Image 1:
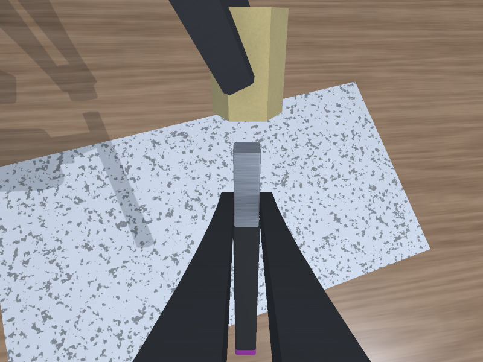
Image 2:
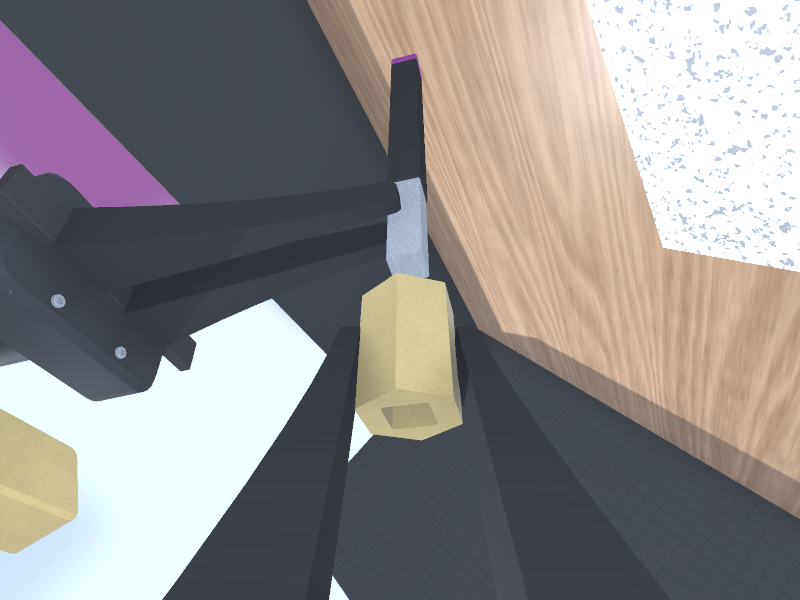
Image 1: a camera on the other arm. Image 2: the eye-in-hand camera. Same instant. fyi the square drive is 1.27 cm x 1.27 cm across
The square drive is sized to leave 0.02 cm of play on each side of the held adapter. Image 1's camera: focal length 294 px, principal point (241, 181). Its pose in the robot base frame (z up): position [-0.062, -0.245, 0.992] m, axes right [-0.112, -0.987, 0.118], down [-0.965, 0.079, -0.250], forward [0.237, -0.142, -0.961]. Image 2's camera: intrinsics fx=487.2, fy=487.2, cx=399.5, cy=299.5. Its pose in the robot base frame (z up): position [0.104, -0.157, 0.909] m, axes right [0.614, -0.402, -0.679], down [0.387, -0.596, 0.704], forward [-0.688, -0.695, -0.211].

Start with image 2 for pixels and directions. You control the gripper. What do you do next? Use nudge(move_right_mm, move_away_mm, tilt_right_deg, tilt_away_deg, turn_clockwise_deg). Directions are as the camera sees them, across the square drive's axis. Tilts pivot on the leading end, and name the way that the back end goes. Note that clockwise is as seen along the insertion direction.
nudge(-0.1, -0.1, 0, 0, 0)
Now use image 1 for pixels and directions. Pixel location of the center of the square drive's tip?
(246, 147)
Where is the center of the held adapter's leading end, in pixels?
(247, 112)
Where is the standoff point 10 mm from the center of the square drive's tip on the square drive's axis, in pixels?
(247, 126)
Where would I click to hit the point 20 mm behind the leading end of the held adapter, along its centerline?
(247, 64)
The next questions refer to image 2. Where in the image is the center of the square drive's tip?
(408, 267)
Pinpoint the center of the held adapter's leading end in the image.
(408, 303)
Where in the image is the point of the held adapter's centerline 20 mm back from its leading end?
(409, 355)
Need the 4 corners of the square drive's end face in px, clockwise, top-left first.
(385, 257), (422, 251), (429, 276), (394, 282)
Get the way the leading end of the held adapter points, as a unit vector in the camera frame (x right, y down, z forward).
[0.00, -0.76, 0.65]
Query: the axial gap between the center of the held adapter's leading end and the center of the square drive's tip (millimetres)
16
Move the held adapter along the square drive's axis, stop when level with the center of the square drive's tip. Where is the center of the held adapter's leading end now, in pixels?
(408, 267)
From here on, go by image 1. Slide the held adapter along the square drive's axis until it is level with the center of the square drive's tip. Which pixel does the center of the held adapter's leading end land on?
(247, 147)
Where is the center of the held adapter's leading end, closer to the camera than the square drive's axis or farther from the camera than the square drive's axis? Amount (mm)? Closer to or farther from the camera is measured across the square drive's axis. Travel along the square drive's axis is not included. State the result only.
0 mm
